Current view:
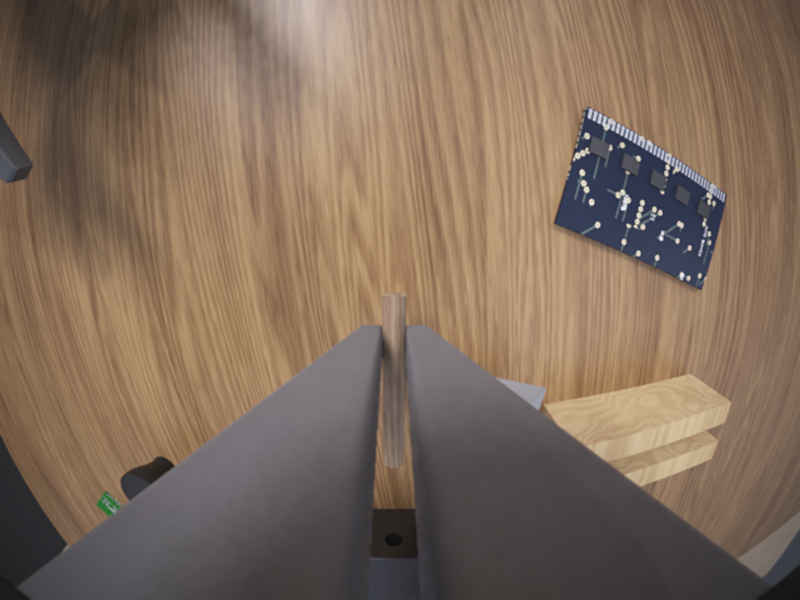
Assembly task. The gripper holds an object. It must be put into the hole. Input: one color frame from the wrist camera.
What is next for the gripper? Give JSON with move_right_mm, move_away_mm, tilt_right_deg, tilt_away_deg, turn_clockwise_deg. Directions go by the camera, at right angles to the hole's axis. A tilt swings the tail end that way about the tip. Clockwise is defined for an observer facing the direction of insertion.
{"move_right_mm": 0.0, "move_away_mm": 0.3, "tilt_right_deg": 0, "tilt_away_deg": 0, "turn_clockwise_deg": 0}
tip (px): [393, 461]
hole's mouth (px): [393, 539]
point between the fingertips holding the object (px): [394, 338]
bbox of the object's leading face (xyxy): [383, 455, 403, 467]
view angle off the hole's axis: 38.0°
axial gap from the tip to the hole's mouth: 41.8 mm
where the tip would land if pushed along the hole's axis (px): [393, 540]
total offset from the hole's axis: 0.3 mm
